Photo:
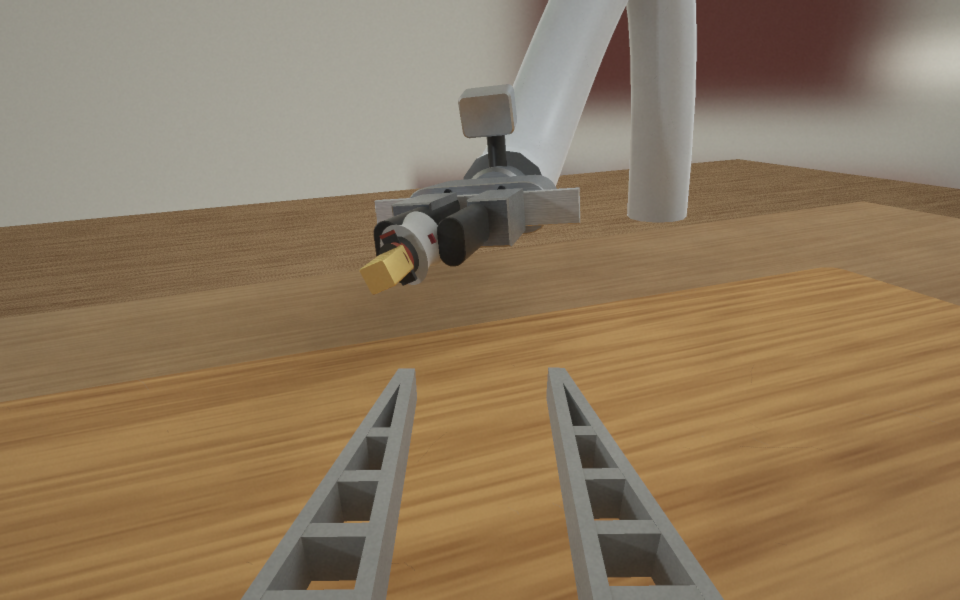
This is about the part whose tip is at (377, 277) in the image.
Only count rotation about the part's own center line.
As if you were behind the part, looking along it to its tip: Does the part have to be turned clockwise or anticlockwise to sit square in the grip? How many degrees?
20° anticlockwise

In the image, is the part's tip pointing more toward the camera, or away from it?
Toward

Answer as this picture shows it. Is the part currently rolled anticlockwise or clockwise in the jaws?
Anticlockwise

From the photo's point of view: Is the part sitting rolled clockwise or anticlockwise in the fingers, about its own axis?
Anticlockwise
